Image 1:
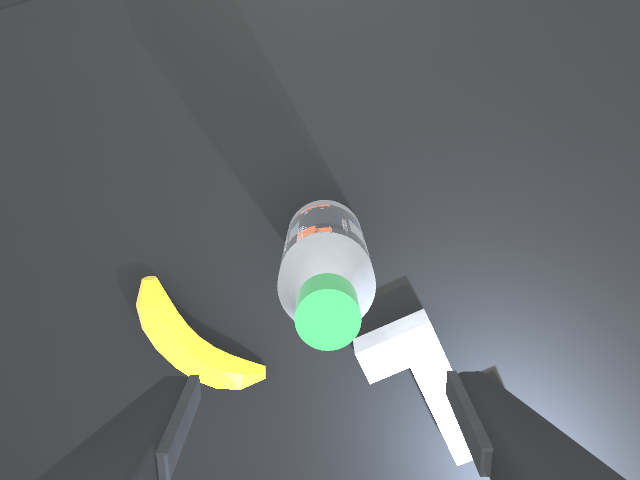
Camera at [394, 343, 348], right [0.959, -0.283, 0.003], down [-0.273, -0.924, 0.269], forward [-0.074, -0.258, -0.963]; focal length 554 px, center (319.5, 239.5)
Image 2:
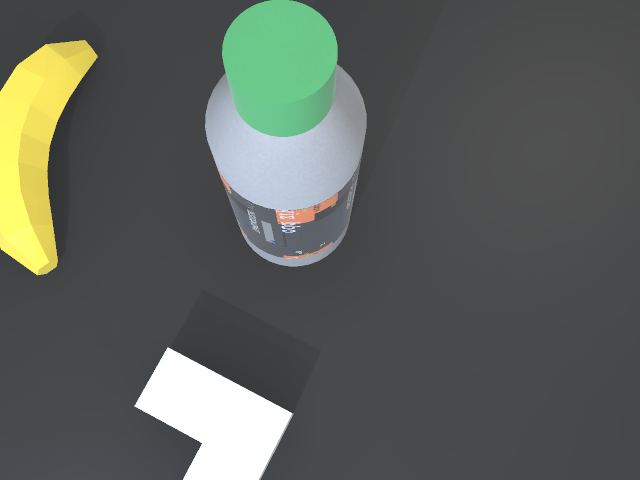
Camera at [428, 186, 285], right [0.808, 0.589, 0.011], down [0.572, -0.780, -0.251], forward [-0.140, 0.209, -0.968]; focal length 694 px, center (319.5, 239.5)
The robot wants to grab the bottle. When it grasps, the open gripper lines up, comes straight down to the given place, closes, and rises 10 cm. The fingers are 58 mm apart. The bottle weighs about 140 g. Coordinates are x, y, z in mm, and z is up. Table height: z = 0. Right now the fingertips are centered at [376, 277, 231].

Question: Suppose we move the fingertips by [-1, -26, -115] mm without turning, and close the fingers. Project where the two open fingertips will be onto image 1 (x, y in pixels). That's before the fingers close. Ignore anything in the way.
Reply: [269, 301] and [398, 299]

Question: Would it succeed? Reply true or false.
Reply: true
